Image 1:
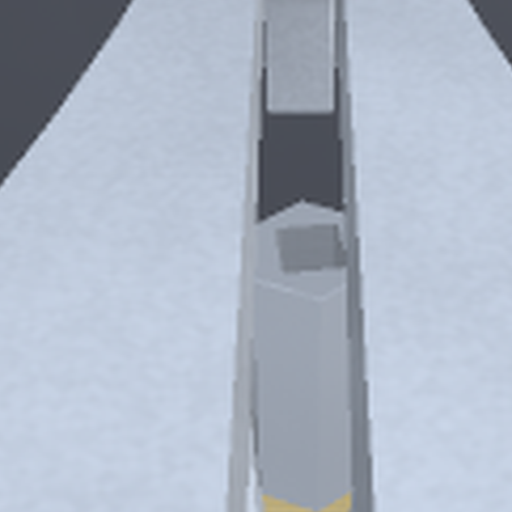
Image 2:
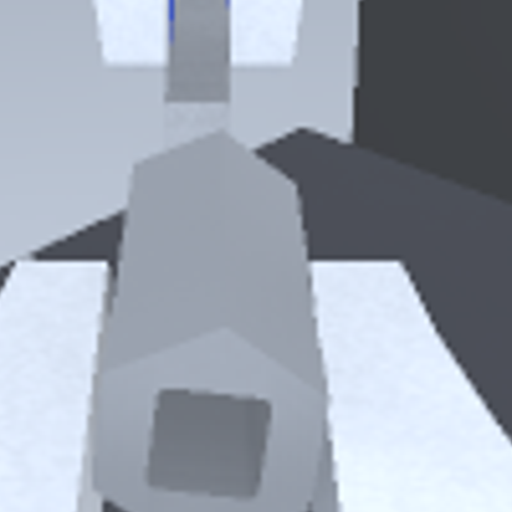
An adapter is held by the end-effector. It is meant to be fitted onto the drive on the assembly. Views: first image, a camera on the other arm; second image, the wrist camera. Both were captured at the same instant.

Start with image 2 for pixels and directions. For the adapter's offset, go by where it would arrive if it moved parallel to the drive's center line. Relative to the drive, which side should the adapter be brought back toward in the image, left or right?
Left

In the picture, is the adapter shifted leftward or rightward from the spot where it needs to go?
It's shifted rightward.

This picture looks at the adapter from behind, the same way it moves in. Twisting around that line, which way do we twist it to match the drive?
Counterclockwise.

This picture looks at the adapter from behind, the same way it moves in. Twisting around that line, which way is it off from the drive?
Clockwise.

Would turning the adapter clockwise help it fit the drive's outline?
No.
